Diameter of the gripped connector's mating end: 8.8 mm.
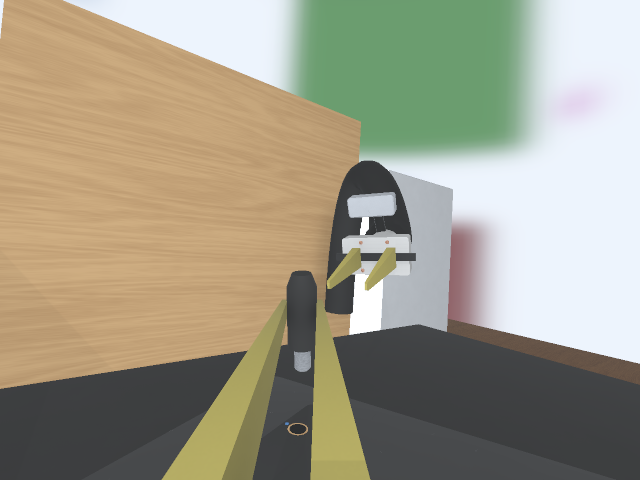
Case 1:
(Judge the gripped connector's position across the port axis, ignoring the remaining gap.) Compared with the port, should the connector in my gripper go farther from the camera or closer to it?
It should go farther from the camera.
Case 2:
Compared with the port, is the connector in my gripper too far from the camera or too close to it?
It's too close to the camera.
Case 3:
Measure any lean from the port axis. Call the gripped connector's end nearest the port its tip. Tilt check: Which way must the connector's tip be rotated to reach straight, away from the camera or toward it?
The tip must be rotated 12° toward the camera.
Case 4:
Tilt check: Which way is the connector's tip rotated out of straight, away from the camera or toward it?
The tip is rotated 12° away from the camera.
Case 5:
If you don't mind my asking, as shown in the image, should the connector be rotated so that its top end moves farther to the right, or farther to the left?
Its top end should move 4° farther to the right.
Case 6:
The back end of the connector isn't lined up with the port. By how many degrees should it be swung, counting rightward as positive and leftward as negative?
+4°
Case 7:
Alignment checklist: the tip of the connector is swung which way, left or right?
right
